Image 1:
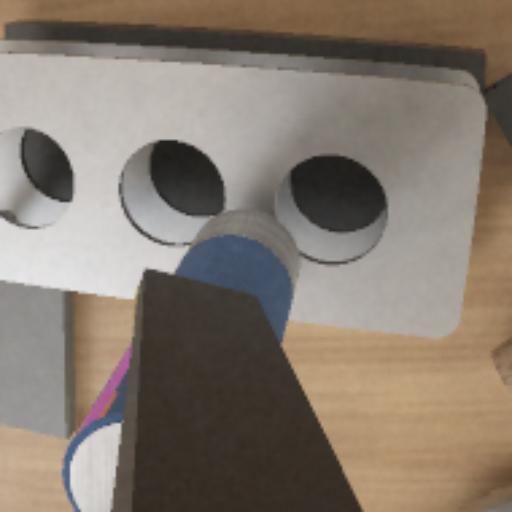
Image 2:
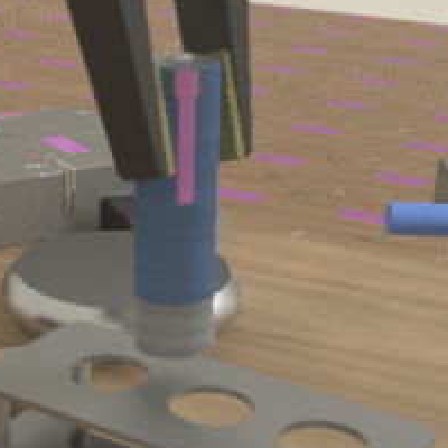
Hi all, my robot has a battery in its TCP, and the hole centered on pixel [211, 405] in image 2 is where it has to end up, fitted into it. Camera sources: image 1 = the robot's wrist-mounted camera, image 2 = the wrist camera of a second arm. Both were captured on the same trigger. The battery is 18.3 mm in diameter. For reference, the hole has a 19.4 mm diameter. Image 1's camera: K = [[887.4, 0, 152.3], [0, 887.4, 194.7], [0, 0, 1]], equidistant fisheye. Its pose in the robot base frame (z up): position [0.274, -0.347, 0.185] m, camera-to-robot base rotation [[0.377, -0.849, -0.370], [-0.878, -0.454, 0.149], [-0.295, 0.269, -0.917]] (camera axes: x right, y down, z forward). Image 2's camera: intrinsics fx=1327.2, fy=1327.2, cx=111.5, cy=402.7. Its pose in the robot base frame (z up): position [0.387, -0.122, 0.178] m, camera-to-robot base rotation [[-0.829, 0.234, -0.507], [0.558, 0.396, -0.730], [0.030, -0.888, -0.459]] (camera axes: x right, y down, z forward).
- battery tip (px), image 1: (245, 261)
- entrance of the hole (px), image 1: (171, 194)
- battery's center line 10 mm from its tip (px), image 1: (235, 284)
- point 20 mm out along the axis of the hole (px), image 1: (135, 229)
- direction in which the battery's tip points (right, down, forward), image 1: [0.24, -0.29, 0.93]
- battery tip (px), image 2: (173, 345)
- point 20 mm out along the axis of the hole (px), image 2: (216, 323)
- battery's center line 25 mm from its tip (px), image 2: (175, 241)
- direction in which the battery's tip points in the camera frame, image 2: [0.01, 0.91, 0.42]
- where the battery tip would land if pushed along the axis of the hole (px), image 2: (171, 374)
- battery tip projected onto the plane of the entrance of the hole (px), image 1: (254, 246)
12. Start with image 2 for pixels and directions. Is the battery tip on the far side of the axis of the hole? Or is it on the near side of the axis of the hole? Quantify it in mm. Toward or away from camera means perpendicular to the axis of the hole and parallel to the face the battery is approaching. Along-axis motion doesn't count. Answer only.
14.2 mm to the far side
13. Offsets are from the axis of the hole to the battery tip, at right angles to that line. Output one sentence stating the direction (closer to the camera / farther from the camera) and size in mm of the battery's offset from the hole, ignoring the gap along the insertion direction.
The battery is 14.2 mm farther from the camera.
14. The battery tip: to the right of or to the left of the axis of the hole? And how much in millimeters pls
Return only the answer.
9.4 mm left
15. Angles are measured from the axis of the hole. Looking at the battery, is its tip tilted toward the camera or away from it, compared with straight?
toward
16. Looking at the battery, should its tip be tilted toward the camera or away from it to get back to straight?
away
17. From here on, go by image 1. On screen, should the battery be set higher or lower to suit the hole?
higher
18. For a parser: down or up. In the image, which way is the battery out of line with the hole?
down
